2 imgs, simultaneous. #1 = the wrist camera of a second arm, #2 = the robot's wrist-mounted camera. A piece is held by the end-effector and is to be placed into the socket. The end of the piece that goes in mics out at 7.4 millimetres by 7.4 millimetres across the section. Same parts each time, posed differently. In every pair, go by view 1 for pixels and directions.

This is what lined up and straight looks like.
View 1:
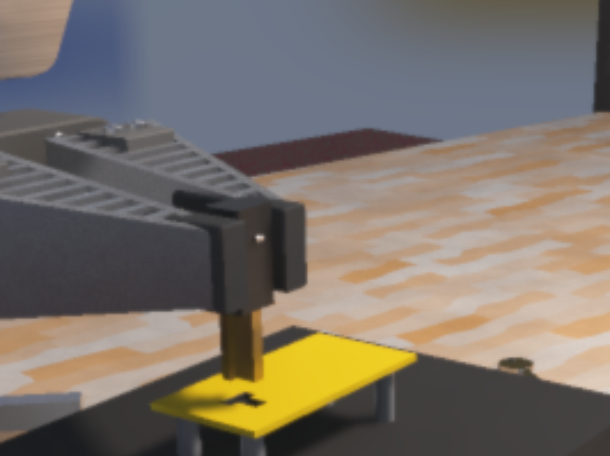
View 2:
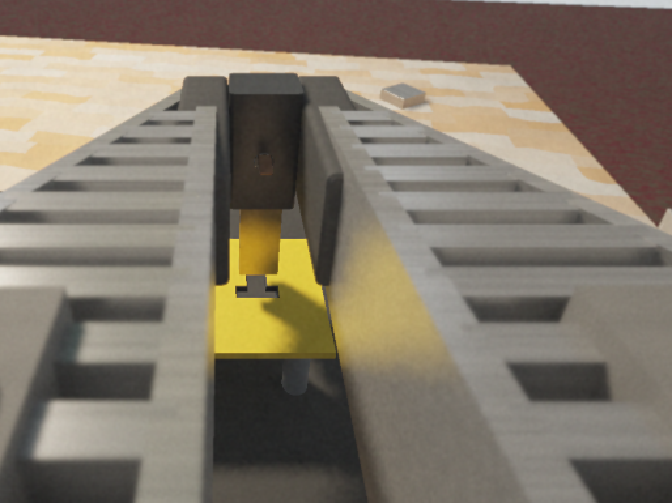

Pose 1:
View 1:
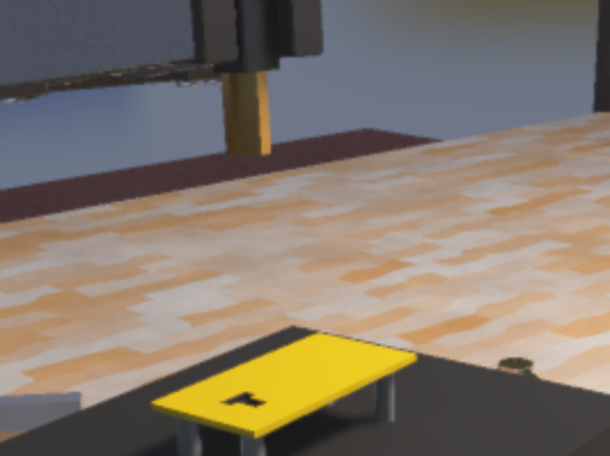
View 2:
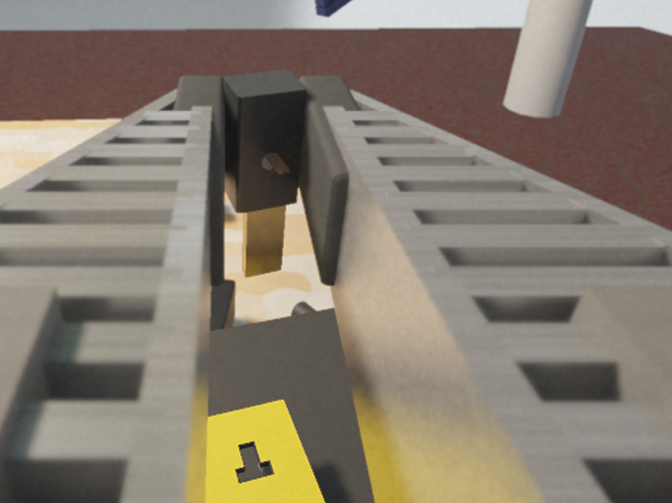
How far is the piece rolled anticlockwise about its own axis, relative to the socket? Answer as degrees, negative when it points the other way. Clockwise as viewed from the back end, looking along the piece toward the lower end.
1.7
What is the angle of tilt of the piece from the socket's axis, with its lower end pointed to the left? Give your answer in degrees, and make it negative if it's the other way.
-1.4
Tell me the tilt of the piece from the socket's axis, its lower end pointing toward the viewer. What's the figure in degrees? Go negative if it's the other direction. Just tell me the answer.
3.3
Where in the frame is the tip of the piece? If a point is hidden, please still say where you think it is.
[252, 153]
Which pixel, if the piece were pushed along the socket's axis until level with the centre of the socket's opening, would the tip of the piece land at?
[261, 405]
